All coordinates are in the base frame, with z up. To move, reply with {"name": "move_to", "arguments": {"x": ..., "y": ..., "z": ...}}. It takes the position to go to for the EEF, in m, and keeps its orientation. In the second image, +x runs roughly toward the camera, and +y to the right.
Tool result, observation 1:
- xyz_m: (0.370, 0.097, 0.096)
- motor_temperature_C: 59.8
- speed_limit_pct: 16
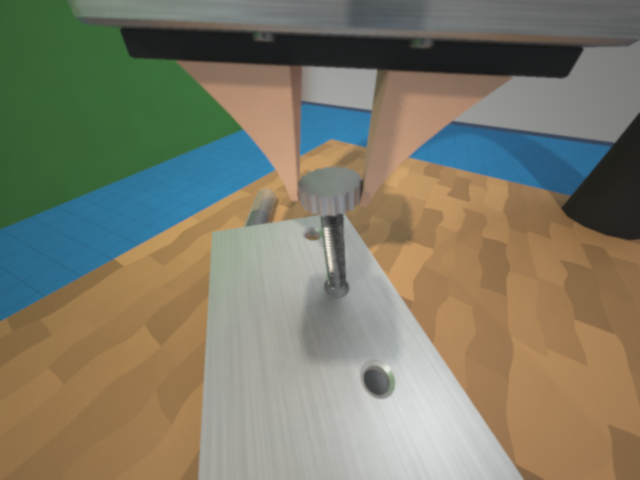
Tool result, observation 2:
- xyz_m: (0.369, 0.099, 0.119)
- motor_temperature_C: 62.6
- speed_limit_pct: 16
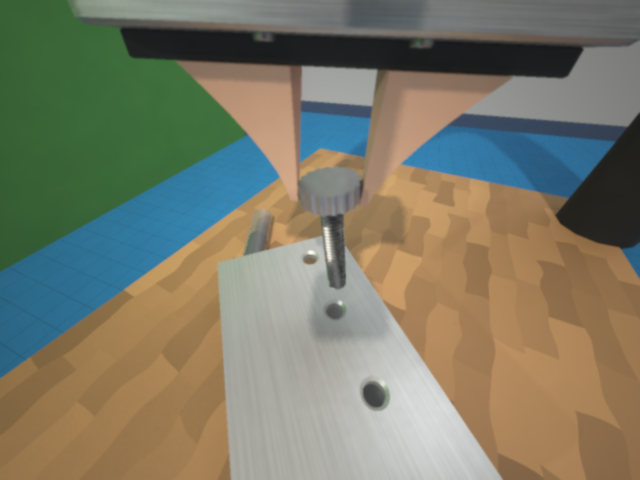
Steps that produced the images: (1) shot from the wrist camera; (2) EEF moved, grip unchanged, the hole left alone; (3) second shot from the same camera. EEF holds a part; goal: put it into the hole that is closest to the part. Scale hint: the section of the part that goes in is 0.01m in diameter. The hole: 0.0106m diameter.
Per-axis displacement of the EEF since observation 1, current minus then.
(-0.001, 0.002, 0.023)
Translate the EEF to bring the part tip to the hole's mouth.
{"name": "move_to", "arguments": {"x": 0.371, "y": 0.099, "z": 0.095}}
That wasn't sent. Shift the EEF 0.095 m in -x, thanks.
{"name": "move_to", "arguments": {"x": 0.274, "y": 0.099, "z": 0.119}}
